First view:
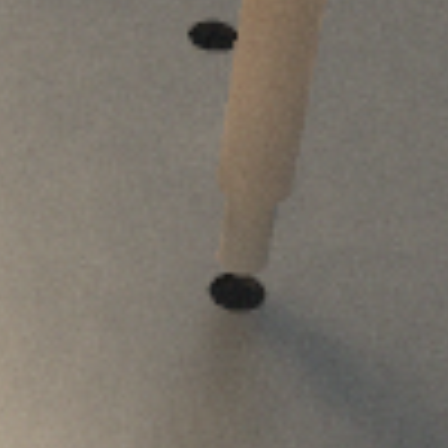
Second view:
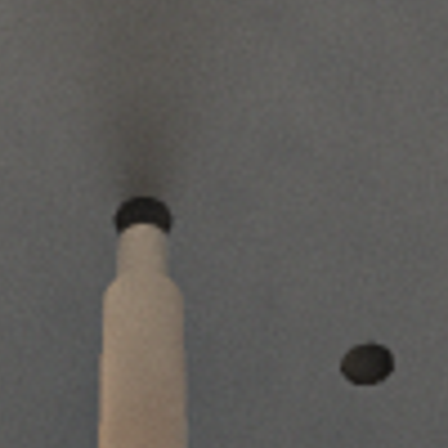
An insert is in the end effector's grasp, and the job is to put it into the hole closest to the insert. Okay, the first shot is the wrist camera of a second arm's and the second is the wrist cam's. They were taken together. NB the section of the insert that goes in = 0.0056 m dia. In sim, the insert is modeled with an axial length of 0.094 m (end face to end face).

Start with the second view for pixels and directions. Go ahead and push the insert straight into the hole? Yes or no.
Yes. It's lined up and straight, so push it straight in.
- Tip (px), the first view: (242, 259)
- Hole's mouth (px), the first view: (237, 292)
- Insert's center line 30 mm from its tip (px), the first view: (278, 37)
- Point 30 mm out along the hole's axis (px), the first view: (271, 77)
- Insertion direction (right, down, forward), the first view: [-0.05, 0.64, 0.76]
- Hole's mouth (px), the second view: (143, 220)
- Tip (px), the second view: (143, 244)
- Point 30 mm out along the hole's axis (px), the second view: (143, 382)
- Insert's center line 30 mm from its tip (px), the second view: (143, 412)
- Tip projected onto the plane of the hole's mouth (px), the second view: (143, 220)
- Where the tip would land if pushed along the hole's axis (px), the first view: (237, 292)
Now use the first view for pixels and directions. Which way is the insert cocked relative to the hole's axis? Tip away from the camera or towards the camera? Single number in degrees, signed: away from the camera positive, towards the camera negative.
0
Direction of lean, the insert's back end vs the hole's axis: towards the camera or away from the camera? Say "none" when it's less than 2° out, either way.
none
